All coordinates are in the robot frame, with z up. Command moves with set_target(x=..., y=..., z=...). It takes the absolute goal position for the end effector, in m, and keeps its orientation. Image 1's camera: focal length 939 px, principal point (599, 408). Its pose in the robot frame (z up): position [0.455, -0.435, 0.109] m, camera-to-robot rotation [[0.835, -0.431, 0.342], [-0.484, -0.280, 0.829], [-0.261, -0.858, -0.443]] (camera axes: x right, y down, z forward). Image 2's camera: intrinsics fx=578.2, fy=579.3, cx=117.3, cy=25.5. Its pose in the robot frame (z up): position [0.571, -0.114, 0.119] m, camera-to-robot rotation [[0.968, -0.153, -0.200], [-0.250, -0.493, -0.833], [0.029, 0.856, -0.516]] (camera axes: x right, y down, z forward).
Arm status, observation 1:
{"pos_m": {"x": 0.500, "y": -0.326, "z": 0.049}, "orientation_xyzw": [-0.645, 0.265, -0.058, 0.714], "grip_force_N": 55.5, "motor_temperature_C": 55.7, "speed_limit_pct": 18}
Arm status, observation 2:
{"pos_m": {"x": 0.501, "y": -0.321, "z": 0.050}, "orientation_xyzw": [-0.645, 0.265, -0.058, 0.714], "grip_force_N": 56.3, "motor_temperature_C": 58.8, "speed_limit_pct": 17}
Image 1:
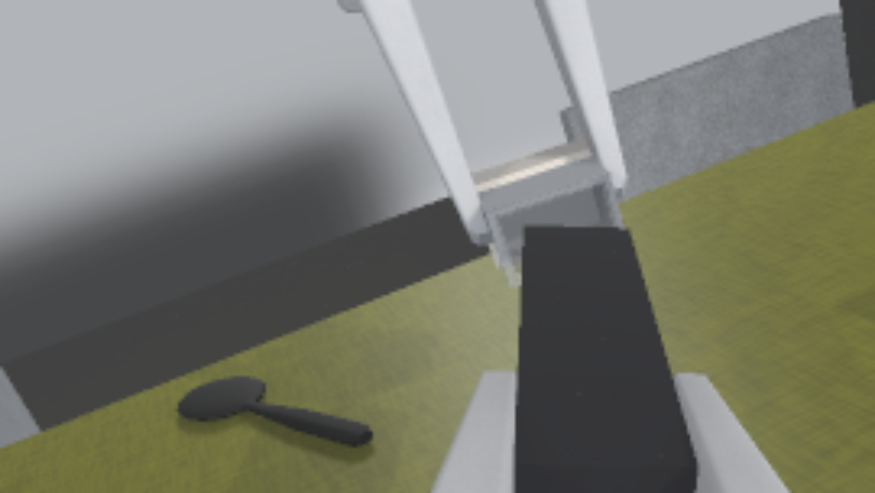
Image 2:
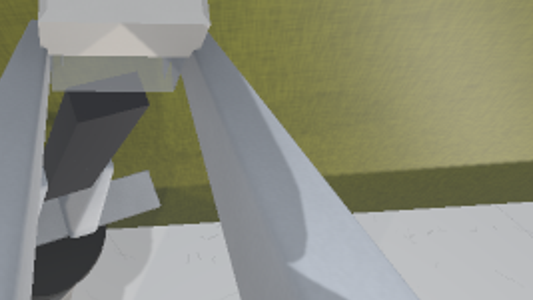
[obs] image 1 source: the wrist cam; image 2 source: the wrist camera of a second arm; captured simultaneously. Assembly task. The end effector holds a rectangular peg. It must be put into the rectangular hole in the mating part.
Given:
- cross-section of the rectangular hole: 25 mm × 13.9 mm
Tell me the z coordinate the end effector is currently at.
0.050 m
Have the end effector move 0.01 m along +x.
set_target(x=0.511, y=-0.321, z=0.050)
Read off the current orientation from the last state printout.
[-0.645, 0.265, -0.058, 0.714]
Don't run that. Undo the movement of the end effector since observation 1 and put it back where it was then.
set_target(x=0.500, y=-0.326, z=0.049)
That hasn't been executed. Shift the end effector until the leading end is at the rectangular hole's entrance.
set_target(x=0.508, y=-0.300, z=0.049)
